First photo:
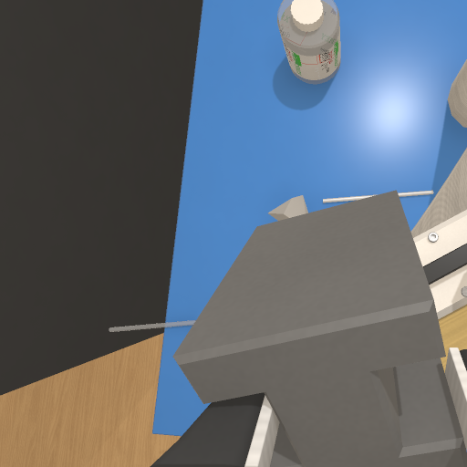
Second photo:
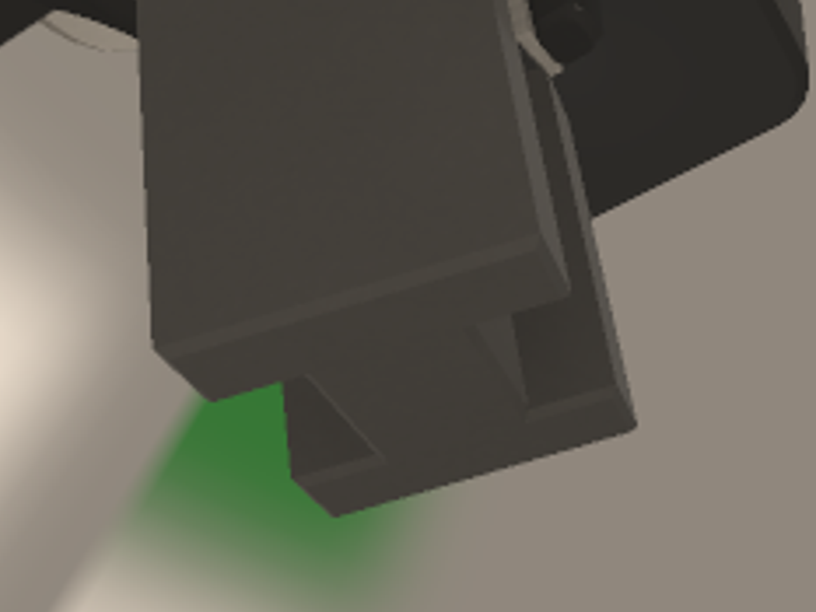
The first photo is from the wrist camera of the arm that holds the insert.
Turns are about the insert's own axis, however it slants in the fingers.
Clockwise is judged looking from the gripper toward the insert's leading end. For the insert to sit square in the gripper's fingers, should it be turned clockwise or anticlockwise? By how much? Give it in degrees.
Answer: 16 degrees clockwise
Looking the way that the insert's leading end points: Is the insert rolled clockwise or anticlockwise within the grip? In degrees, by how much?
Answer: 16 degrees anticlockwise
